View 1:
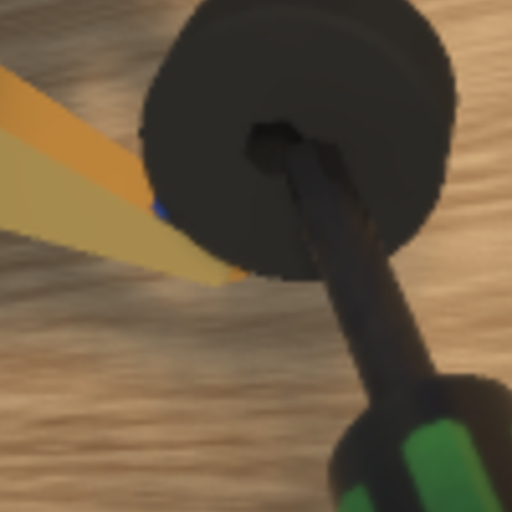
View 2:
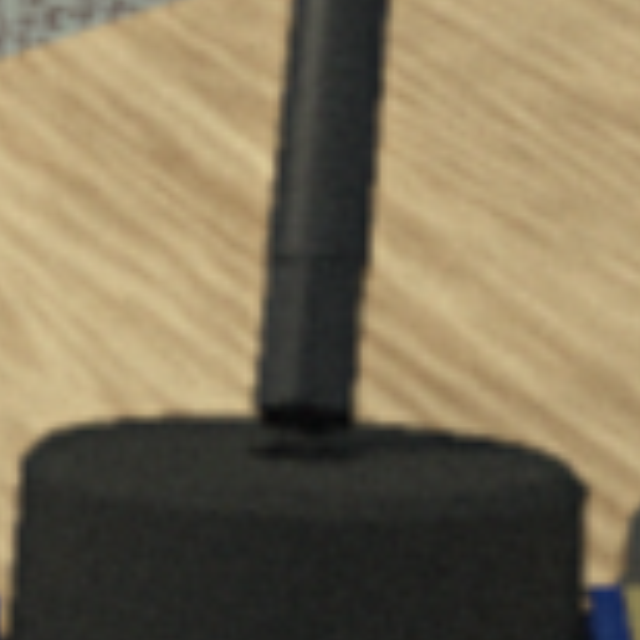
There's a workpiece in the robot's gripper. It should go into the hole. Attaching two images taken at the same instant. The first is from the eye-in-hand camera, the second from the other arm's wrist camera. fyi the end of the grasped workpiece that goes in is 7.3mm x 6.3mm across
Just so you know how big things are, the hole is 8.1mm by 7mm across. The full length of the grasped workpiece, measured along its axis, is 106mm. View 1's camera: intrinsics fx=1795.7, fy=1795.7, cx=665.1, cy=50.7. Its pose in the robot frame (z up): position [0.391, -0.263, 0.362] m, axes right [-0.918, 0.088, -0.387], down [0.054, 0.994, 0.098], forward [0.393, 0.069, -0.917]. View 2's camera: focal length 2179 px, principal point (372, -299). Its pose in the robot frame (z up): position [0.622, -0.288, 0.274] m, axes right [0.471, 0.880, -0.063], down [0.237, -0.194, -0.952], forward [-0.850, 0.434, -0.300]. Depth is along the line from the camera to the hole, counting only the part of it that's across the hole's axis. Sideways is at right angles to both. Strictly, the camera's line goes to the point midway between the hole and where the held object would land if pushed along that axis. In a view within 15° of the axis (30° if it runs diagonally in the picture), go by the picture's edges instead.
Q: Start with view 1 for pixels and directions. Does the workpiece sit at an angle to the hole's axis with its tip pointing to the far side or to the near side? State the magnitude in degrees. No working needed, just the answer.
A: 1° to the near side

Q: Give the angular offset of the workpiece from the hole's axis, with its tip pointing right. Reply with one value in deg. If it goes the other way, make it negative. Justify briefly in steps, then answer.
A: Tip at (310, 160)
50 mm back along its center line: (427, 445)
If it were straight, that would be at (229, 404)
The difference has a component of 202.2 px right
At about 10.86 px/mm, that's 202.2 / 10.86 = 18.6 mm
Its rear end leans asin(18.6 / 50) = 22° that way, so its tip points left
Answer: -22

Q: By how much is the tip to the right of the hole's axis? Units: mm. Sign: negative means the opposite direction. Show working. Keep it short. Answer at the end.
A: Tip at (310, 160), hole at (276, 148)
Gap along the axis ≈ 1.3 mm
Pushed straight in, it lands at (312, 155)
Its miss has a component of 36.3 px right
Scale that way ≈ 8.7 px/mm
Offset = 36.3 / 8.7 = 4.2 mm
Answer: 4.2
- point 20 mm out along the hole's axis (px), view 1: (245, 230)
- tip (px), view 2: (303, 423)
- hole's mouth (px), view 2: (306, 453)
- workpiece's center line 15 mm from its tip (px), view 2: (323, 200)
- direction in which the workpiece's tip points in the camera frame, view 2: [-0.07, 0.83, -0.55]
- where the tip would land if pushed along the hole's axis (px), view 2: (301, 444)
